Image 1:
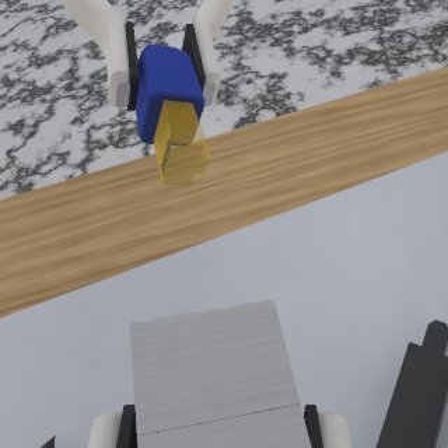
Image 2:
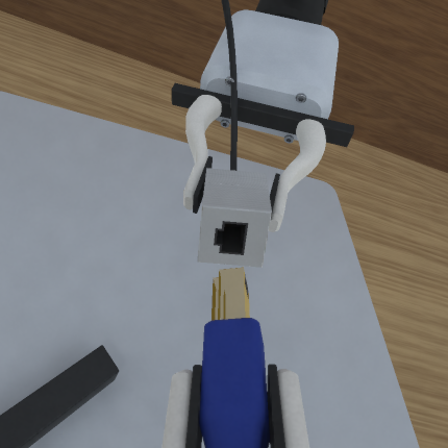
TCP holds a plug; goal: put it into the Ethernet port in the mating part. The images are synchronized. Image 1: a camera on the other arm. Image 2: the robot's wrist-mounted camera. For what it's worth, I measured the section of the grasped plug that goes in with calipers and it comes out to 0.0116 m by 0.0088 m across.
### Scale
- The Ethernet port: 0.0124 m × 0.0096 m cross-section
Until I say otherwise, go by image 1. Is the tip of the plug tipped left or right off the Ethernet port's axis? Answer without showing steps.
right

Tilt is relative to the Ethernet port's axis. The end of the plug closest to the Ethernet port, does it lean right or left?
It leans right.

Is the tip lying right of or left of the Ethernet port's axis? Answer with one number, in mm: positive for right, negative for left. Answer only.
2.0

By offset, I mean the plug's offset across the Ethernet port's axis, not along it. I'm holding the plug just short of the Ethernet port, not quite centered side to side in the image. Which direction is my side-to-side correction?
Leftward.

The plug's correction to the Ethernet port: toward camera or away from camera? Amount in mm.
Away from camera, 9.7 mm.

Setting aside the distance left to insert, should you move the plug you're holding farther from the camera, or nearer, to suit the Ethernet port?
Farther

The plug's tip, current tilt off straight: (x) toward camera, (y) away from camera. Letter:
x

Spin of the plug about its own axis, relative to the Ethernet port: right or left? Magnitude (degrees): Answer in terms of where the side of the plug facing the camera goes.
right, 14 deg
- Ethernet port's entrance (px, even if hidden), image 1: (199, 336)
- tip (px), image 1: (183, 165)
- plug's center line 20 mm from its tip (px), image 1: (169, 108)
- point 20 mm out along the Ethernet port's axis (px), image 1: (184, 236)
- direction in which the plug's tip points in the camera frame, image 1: [0.22, 0.55, -0.80]
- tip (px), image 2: (234, 280)
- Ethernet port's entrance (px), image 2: (233, 238)
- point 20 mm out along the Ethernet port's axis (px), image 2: (233, 279)
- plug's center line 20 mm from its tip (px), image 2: (235, 355)
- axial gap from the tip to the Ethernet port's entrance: 30.9 mm
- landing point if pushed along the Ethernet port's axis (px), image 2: (233, 215)
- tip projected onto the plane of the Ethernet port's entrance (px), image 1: (207, 314)
